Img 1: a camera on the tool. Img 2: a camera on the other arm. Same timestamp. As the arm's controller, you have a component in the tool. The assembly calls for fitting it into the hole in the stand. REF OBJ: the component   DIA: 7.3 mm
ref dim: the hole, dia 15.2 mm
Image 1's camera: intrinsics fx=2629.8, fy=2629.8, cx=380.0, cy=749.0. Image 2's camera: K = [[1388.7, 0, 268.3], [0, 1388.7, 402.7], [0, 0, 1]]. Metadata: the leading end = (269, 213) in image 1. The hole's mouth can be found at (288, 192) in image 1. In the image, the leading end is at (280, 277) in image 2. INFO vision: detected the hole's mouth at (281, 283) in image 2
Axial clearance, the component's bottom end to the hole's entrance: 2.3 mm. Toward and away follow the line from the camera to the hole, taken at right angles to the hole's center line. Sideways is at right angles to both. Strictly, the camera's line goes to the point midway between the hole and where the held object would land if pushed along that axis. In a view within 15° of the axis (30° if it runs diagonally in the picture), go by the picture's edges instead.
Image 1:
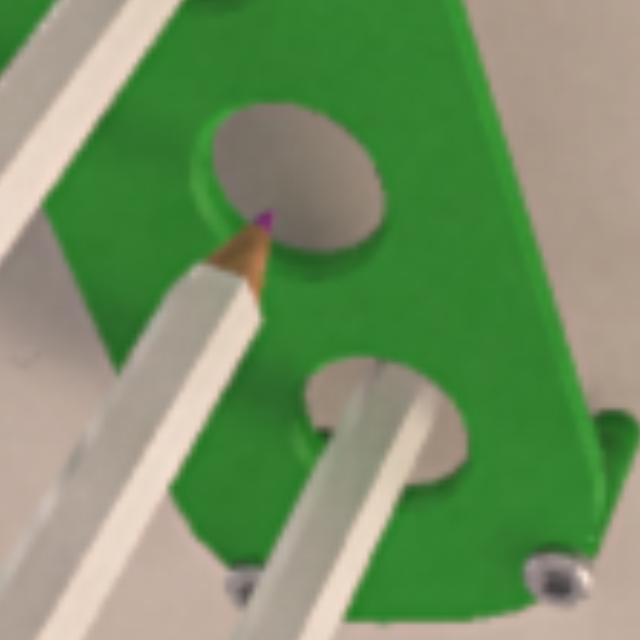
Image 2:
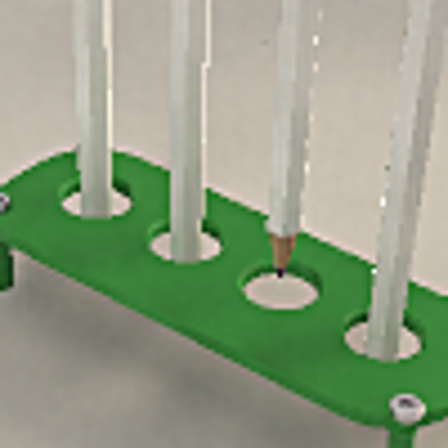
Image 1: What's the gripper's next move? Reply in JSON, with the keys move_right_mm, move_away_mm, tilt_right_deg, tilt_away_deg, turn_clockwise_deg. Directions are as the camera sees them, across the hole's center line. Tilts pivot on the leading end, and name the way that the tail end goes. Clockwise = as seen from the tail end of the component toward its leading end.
{"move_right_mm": 0.5, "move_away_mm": -1.0, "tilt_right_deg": 0, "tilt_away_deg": 0, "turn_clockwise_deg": 0}
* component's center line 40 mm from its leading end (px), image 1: (81, 535)
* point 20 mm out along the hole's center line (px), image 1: (202, 340)
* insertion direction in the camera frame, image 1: [0.30, -0.69, 0.66]
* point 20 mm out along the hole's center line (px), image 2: (287, 198)
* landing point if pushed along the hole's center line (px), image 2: (279, 286)
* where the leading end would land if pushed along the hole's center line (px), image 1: (278, 197)
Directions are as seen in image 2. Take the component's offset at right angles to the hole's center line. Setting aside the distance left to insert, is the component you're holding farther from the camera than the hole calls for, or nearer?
Nearer
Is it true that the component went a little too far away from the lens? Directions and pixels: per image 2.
No
